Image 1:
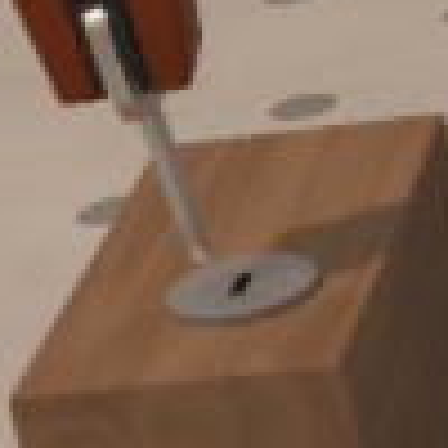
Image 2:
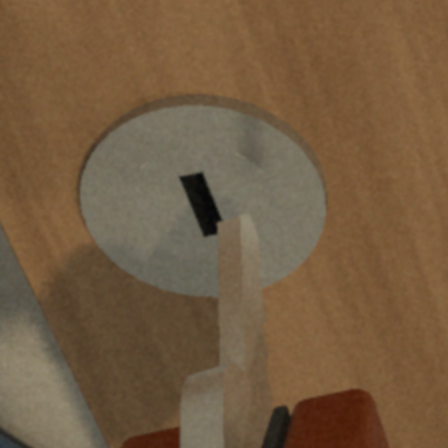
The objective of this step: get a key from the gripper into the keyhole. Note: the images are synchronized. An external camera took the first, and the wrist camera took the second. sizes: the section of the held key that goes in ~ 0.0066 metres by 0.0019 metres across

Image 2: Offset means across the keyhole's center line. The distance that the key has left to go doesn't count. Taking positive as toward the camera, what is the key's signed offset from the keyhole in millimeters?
+2.2 mm

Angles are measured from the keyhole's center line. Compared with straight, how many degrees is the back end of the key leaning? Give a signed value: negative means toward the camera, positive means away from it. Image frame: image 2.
-3°

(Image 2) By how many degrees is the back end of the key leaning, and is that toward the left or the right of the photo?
7°, toward the right.

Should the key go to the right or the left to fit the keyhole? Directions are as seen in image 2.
It should go to the left.
